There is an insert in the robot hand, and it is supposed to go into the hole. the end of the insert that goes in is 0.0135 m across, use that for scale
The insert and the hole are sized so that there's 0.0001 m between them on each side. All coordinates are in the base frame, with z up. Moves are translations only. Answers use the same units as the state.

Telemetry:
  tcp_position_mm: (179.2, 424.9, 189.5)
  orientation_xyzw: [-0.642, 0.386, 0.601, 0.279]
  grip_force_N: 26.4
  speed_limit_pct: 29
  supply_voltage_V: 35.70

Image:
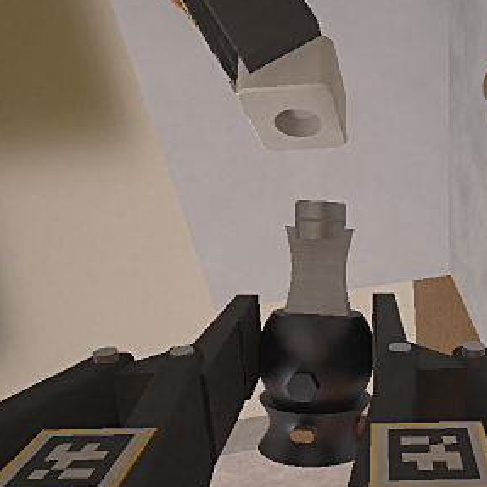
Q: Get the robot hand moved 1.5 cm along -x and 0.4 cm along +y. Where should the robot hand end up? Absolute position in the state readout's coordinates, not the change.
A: (164.2, 428.9, 189.5)
